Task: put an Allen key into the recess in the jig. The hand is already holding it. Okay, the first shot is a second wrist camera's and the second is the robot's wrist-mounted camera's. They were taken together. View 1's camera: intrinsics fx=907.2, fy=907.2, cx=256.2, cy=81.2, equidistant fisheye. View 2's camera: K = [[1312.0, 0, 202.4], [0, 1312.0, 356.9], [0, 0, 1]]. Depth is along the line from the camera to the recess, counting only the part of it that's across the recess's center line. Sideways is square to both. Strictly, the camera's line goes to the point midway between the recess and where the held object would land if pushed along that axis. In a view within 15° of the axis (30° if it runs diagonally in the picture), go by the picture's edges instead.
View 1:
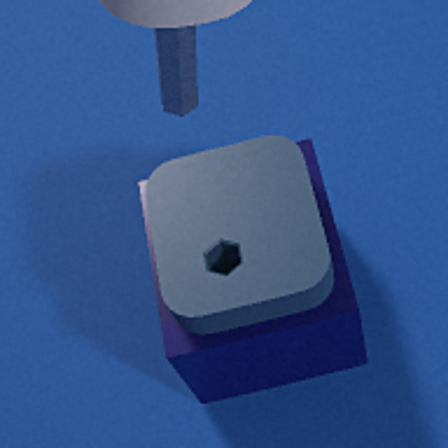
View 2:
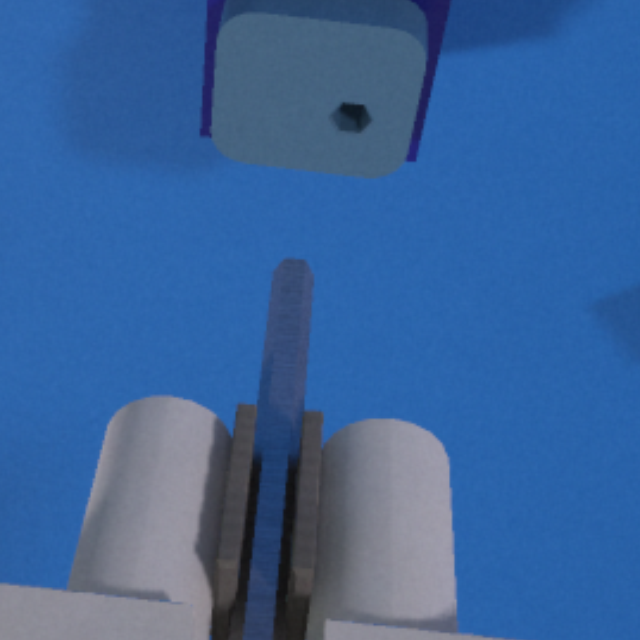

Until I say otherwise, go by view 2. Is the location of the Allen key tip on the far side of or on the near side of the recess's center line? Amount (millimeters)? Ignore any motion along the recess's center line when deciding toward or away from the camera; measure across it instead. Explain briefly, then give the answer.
View 2: tip at (293, 272), recess at (351, 119)
View 1: tip at (179, 102), recess at (222, 257)
Let g be the gap along the axis, d the offset away from view 2's camera, and s the offset to the right in view 2
s ≈ -5.2 mm
In view 2 it looks 18.1 mm out along the axis: 0.63 g + 0.78 d + 0.02 s = 18.1
In view 1 it looks 2.7 mm across the axis (right is positive): -0.99 d - 0.16 s = 2.7
Solving: g = 31.2 mm, d = -1.9 mm
So: Near side, 1.9 mm
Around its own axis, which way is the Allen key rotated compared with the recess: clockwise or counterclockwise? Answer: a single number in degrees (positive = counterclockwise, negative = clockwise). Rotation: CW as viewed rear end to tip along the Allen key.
2
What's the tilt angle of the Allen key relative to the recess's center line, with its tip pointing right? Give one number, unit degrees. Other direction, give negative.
-1
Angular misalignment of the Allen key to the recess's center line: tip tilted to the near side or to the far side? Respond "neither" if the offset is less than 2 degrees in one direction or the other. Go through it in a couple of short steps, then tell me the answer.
If it were straight, the Allen key would be seen about 45° from end-on
It's seen about 35° from end-on
Its rear end leans 45 - 35 = 10° to the near side, so its tip points to the far side
So: Far side
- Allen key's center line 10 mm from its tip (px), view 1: (175, 47)
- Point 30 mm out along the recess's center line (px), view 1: (174, 147)
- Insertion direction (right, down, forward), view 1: [0.16, 0.59, 0.79]
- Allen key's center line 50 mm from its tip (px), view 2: (262, 593)
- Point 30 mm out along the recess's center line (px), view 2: (337, 279)
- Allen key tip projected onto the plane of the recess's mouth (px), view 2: (314, 104)
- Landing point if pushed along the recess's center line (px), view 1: (228, 223)
